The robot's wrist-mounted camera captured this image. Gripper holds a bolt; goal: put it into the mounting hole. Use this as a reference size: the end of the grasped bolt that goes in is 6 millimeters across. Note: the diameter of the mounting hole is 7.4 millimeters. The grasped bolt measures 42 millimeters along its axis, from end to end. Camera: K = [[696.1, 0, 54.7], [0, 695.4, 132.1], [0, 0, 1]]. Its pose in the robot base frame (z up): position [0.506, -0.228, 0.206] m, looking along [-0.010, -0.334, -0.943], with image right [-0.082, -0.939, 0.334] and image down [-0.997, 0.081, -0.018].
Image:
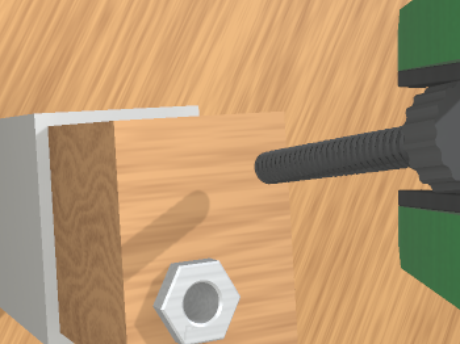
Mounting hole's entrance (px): (202, 303)
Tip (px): (267, 168)
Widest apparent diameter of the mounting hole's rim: 42 px
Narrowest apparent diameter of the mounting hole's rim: 35 px
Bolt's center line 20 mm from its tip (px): (347, 155)
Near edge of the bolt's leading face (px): (253, 164)
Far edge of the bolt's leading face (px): (280, 171)
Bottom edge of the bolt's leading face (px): (265, 183)
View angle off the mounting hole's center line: 34 degrees
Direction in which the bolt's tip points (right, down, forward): [-0.33, 0.14, 0.93]
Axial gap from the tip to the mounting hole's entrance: 4.4 mm
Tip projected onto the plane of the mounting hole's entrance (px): (252, 167)
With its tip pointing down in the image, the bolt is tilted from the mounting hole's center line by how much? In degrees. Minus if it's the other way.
7
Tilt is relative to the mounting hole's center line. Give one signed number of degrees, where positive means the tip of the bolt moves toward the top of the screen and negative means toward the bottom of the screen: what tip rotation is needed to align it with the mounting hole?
7
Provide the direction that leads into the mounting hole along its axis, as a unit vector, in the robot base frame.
[0.00, 0.00, -1.00]
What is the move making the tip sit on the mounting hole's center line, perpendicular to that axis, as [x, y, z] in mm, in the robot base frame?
[-23.3, 12.8, 0.0]
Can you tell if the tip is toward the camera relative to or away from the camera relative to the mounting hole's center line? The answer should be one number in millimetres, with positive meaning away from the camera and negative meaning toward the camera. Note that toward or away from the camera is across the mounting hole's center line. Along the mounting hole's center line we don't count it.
5.2
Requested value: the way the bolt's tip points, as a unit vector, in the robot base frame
[-0.12, 0.01, -0.99]
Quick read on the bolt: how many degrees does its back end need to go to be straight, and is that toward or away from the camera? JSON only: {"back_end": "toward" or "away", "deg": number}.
{"back_end": "away", "deg": 2}
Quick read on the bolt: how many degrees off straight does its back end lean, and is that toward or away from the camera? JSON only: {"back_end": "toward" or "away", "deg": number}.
{"back_end": "toward", "deg": 2}
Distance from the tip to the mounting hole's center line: 26.6 mm
